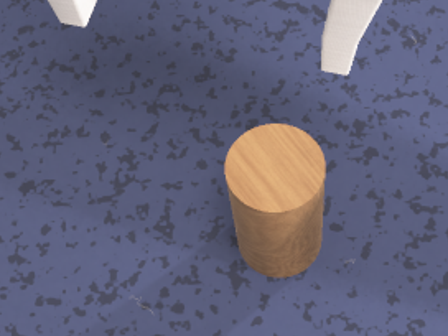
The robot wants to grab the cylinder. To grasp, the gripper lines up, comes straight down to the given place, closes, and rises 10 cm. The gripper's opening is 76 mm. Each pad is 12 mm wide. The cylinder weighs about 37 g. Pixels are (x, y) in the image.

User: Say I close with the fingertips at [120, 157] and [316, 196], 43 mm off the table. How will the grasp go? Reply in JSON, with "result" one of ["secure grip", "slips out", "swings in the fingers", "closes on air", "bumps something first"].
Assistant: {"result": "bumps something first"}
